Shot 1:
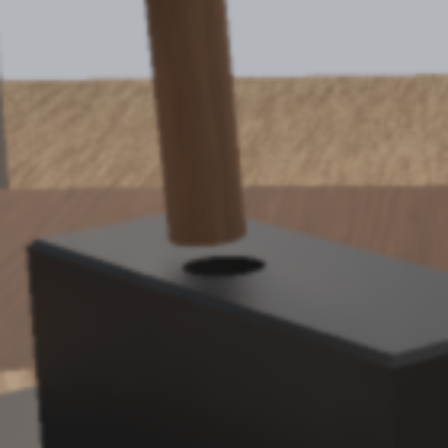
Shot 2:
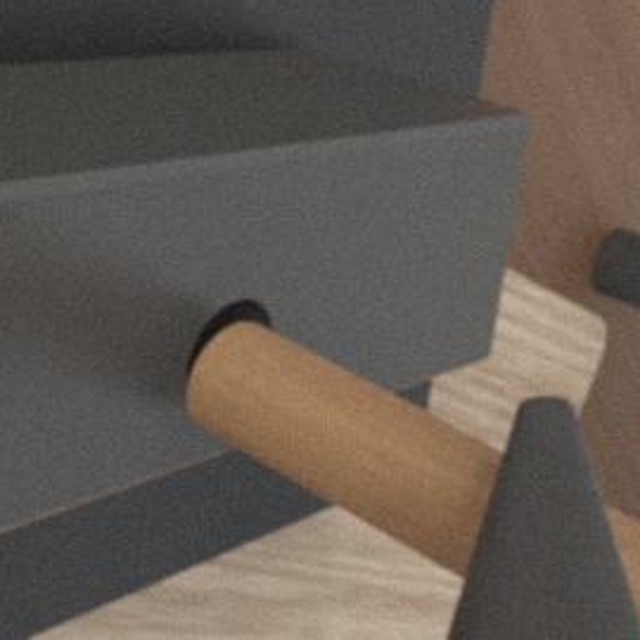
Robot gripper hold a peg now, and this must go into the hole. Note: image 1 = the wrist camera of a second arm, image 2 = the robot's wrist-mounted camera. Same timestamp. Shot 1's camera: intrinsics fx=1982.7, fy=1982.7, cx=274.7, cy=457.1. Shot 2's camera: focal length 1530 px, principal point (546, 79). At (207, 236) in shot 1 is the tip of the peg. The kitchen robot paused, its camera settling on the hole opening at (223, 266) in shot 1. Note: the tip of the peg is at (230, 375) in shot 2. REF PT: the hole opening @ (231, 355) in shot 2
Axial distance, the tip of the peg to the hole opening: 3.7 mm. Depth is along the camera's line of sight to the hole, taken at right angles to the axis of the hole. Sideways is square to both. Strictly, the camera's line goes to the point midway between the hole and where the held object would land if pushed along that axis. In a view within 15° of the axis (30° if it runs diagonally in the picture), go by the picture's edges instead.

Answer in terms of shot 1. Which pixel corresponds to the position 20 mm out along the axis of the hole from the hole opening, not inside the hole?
(218, 129)

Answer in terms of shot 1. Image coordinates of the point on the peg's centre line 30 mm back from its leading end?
(188, 29)

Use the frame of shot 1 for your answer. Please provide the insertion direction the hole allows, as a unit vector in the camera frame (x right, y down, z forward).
[0.03, 0.94, 0.34]

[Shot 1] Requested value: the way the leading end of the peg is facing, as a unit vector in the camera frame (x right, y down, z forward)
[0.08, 0.93, 0.35]

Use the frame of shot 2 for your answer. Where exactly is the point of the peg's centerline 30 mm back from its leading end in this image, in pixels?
(457, 500)

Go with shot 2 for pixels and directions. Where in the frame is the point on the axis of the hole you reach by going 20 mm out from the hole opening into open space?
(376, 422)

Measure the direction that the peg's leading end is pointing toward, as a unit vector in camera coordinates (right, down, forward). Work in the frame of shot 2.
[-0.80, -0.28, 0.53]

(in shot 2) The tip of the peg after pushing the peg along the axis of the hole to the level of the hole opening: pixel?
(205, 363)

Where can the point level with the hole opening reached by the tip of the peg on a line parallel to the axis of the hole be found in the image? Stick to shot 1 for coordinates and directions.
(208, 261)

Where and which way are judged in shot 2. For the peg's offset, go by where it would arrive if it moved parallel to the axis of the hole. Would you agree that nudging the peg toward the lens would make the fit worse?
Yes

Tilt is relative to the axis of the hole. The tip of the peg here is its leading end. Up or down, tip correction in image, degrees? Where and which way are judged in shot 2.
Down 3°

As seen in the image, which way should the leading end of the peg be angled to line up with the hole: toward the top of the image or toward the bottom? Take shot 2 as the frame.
bottom
